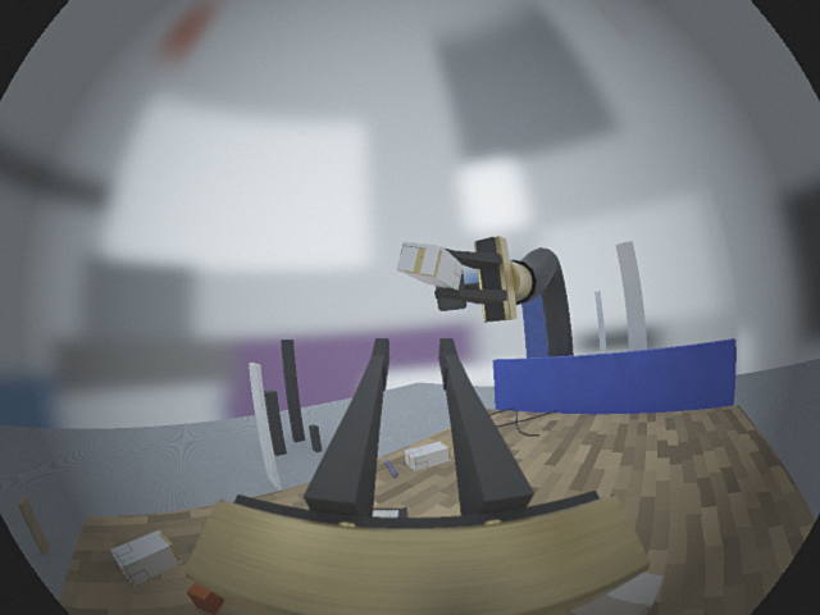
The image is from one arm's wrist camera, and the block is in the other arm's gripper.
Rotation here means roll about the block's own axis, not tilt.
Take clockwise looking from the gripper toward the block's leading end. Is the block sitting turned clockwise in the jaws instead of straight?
No
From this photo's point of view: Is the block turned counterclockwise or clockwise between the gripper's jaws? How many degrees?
19 degrees clockwise
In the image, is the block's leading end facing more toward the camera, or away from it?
Toward
